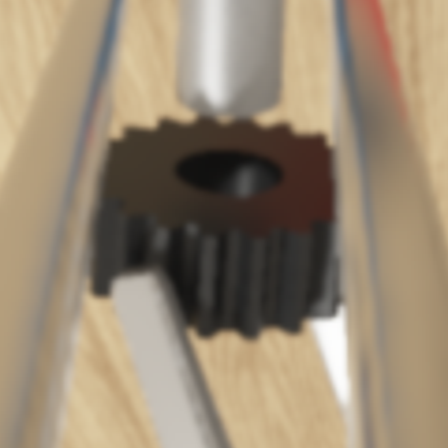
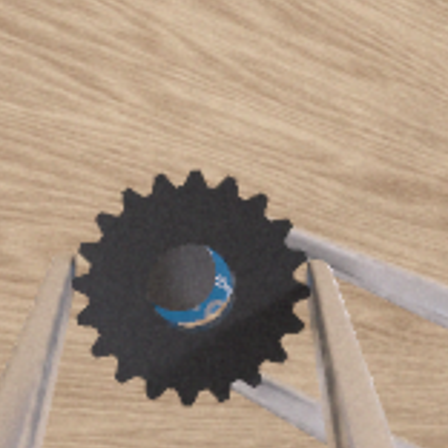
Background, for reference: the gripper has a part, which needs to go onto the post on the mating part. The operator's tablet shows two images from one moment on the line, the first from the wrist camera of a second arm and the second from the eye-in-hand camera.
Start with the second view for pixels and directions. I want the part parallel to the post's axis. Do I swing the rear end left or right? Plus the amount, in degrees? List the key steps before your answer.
Leading end at (189, 284)
10 mm back along its center line: (191, 288)
If it were straight, that would be at (189, 290)
The difference has a component of 1.9 px right
At about 8.05 px/mm, that's 1.9 / 8.05 = 0.2 mm
Its rear end leans asin(0.2 / 10) = 1° that way, so its leading end points left
Answer: left, 1 degree
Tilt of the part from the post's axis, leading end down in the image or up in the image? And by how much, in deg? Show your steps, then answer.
Leading end at (189, 284)
10 mm back along its center line: (191, 288)
If it were straight, that would be at (189, 290)
The difference has a component of 2.3 px up in the image
At about 7.95 px/mm, that's 2.3 / 7.95 = 0.3 mm
Its rear end leans asin(0.3 / 10) = 2° that way, so its leading end points down in the image
Answer: down, 2 degrees
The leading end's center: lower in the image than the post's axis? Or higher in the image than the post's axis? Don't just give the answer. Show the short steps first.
Leading end at (189, 284), post at (177, 273)
Gap along the axis ≈ 7.4 mm
Pushed straight on, it lands at (190, 281)
Its miss has a component of 7.7 px down in the image
Scale that way ≈ 7.22 px/mm
Offset = 7.7 / 7.22 = 1.1 mm
Answer: lower
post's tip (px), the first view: (229, 96)
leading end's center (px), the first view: (229, 171)
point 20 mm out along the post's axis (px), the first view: (225, 272)
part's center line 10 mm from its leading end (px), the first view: (223, 259)
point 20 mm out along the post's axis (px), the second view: (175, 283)
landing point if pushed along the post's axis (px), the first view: (230, 104)
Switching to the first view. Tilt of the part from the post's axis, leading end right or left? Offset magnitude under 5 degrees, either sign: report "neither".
neither
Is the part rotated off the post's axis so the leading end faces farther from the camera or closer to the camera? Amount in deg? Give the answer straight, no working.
0 degrees
